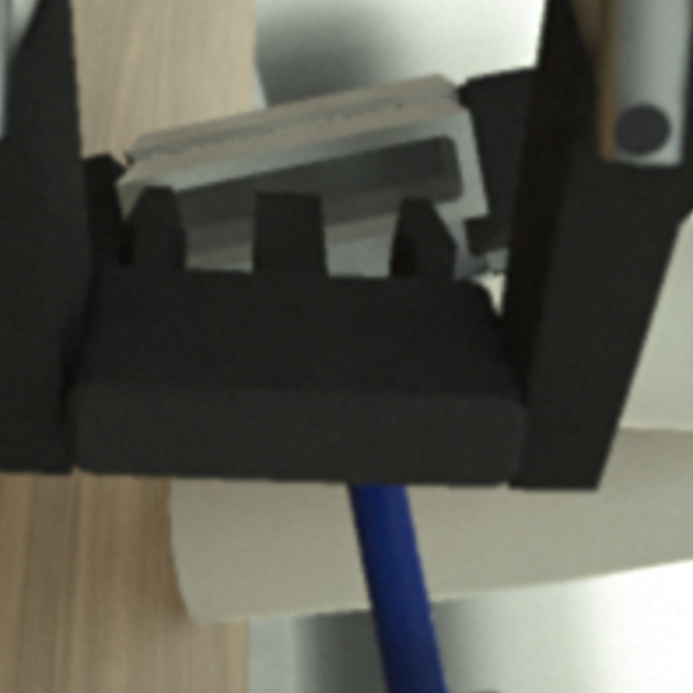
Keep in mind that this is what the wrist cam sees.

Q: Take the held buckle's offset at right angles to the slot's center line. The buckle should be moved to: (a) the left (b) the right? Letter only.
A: b
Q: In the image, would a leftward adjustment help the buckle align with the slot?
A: No
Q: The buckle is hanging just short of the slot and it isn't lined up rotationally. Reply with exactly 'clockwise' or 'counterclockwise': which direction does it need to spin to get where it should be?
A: counterclockwise
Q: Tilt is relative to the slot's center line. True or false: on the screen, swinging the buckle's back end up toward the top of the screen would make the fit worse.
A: False
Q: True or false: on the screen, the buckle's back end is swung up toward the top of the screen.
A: False
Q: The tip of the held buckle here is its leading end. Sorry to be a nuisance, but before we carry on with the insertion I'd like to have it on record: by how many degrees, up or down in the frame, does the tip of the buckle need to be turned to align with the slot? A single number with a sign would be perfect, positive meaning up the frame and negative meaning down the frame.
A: -17°
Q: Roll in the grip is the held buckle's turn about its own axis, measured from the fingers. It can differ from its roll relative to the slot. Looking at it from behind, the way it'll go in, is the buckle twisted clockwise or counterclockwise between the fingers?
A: clockwise
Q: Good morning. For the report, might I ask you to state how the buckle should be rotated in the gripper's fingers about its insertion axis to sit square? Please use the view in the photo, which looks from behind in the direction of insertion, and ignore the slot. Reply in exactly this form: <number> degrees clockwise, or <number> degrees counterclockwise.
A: 2 degrees counterclockwise
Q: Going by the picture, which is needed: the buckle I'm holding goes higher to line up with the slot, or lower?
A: higher
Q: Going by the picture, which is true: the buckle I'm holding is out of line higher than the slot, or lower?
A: lower
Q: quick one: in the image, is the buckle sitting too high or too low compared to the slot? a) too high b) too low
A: b
